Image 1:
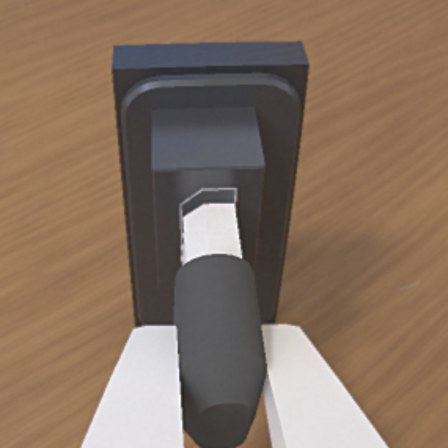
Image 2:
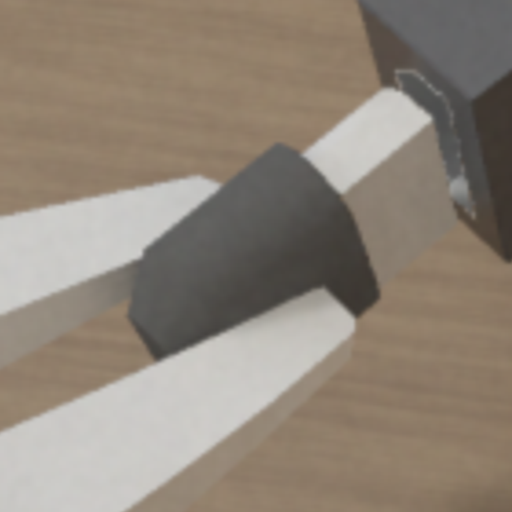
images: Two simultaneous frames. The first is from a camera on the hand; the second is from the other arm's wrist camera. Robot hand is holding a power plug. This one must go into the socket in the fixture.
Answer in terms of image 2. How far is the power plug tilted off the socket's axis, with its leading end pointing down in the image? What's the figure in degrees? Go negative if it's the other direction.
-2

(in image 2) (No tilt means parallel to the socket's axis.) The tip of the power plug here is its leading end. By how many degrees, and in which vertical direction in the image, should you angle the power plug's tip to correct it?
2° down

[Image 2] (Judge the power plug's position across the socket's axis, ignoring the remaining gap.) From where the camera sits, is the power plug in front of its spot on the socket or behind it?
behind

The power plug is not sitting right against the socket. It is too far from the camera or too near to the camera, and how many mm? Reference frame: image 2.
Too far from the camera, by 1.0 mm.
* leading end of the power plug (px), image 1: [205, 243]
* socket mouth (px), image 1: [207, 233]
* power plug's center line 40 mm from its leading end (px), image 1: [223, 426]
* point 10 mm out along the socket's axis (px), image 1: [210, 271]
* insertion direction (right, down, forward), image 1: [0.00, -0.67, 0.74]
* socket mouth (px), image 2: [434, 137]
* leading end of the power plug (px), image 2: [421, 149]
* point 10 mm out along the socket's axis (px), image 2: [371, 186]
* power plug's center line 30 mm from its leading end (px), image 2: [232, 305]
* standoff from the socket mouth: 1.9 mm
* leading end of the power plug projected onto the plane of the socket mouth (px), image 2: [433, 140]
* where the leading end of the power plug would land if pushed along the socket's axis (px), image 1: [205, 236]

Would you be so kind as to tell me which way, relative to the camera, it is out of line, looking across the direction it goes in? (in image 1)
Away from the camera

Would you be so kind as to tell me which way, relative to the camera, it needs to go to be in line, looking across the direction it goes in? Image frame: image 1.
Toward the camera

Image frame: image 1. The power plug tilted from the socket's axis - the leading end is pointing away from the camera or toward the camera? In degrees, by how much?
toward, 2°
